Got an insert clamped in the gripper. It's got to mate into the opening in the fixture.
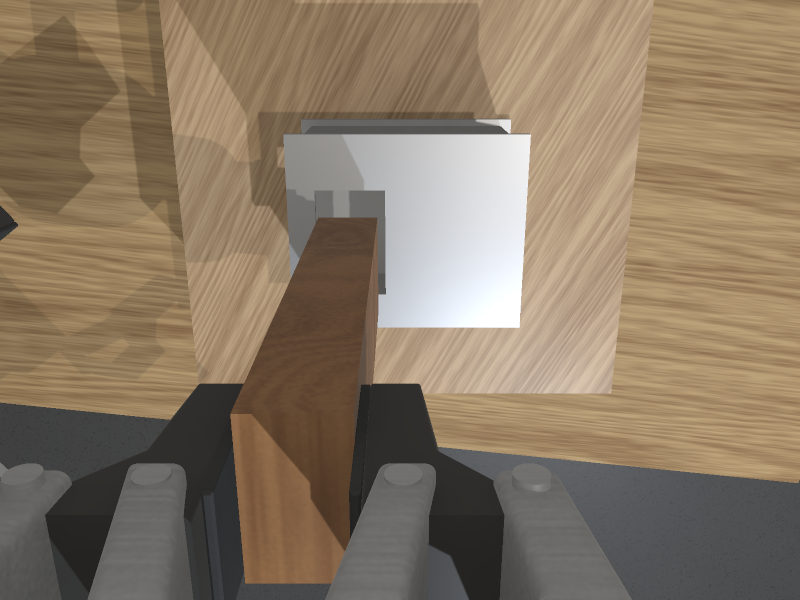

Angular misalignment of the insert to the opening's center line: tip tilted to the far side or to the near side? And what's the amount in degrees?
0.0°
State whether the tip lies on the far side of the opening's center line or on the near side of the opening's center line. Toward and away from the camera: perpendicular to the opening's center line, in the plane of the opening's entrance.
far side
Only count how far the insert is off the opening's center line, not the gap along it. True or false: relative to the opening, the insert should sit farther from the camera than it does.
False
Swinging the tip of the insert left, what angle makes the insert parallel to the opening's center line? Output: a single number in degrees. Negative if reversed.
0.0
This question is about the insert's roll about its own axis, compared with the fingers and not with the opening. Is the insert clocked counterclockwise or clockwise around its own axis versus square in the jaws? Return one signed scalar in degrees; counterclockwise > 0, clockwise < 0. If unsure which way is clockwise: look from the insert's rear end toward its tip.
0.0
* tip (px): (349, 265)
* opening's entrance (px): (350, 243)
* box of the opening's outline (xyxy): [314, 190, 385, 294]
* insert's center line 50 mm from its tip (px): (334, 333)
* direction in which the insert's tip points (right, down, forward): [0.00, -0.34, 0.94]
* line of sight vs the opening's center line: 15.9°
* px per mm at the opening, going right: 3.4
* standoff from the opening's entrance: 10.1 mm
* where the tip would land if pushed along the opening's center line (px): (351, 255)
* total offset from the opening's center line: 3.6 mm
